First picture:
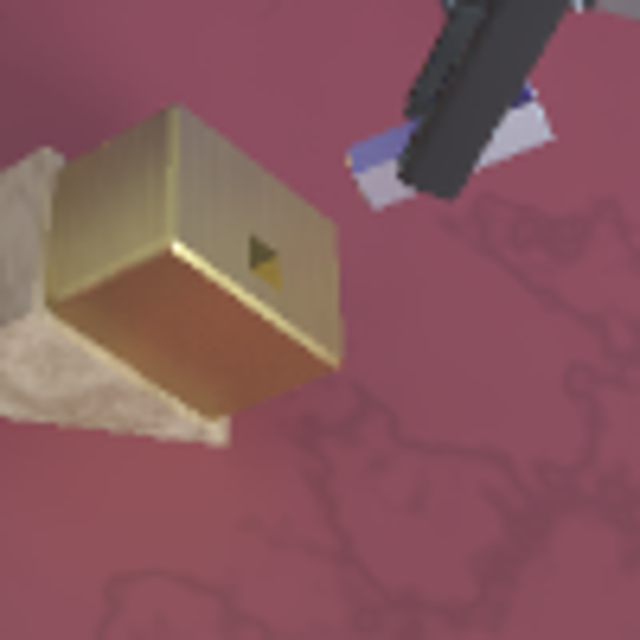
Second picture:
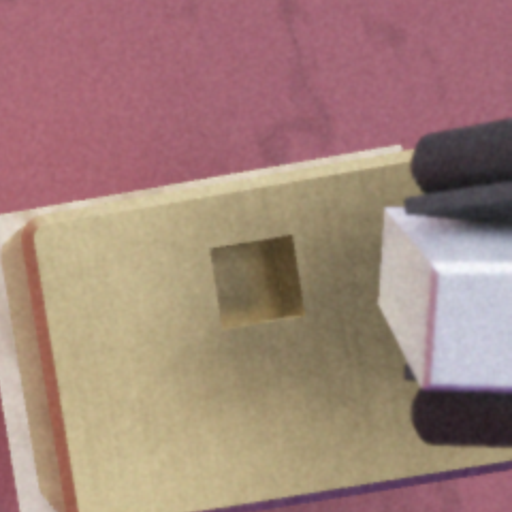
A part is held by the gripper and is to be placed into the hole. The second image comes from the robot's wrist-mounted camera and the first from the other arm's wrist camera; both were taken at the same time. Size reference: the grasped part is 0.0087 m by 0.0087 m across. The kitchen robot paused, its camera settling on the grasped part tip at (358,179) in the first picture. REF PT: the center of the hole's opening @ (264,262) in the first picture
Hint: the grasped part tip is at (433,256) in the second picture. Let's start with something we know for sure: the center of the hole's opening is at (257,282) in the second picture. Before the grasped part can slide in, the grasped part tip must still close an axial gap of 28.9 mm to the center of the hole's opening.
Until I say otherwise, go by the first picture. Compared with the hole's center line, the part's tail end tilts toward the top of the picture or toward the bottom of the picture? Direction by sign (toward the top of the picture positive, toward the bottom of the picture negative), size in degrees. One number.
-4
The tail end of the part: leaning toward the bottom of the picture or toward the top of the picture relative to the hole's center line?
down
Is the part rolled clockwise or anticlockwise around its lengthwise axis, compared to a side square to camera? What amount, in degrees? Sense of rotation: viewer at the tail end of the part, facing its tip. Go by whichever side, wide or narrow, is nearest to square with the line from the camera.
Unclear from this view: somewhere between 2 degrees clockwise and 60 degrees anticlockwise. A closer look or another angle would help.
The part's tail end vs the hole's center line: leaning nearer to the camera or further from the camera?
further
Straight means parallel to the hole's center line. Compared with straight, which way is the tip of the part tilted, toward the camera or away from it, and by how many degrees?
Toward the camera, 17°
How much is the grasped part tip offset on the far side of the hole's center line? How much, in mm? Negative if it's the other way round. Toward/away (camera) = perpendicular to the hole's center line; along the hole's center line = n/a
-5.8
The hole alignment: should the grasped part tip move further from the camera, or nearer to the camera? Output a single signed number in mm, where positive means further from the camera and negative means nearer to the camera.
5.8
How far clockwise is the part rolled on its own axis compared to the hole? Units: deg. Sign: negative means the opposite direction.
10
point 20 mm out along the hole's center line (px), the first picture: (348,221)
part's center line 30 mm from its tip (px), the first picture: (516,115)
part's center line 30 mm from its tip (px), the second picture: (487,317)
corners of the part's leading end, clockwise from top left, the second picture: (389,212), (483,212), (476,299), (384,298)
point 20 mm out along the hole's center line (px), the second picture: (310,275)
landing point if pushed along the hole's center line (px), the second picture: (333,270)
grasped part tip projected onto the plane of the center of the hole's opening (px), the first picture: (236,241)
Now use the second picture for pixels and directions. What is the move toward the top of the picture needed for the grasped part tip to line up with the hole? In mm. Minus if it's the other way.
-0.2
